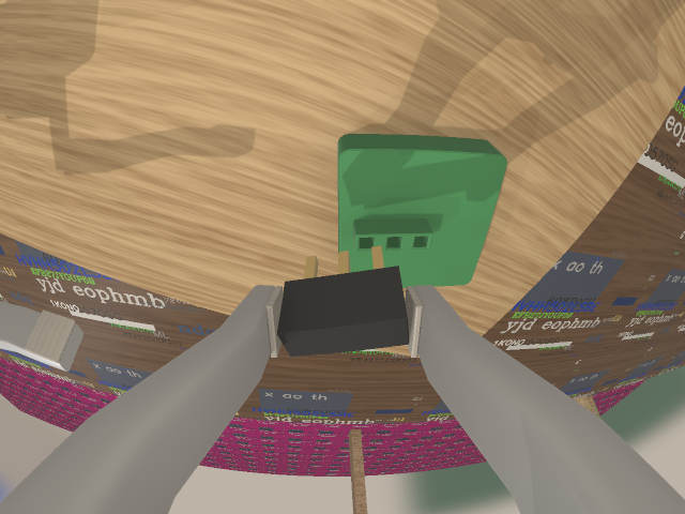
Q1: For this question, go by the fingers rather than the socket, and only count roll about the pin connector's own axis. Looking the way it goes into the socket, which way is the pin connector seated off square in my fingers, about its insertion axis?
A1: Counterclockwise
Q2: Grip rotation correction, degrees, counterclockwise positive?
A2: -11°
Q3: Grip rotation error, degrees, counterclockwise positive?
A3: +11°
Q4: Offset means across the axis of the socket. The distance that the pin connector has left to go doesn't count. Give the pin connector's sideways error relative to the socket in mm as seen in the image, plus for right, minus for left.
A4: -20 mm
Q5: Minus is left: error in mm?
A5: -20 mm
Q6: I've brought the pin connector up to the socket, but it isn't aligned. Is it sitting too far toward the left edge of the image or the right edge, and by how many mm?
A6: The left edge, 20 mm
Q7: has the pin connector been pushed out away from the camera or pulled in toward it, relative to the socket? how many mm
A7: pulled in toward the camera, 13 mm
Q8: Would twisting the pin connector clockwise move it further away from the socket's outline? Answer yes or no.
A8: No
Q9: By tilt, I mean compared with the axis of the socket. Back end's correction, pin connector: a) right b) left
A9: a
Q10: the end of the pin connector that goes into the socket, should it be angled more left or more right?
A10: left
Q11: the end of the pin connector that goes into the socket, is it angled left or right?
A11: right
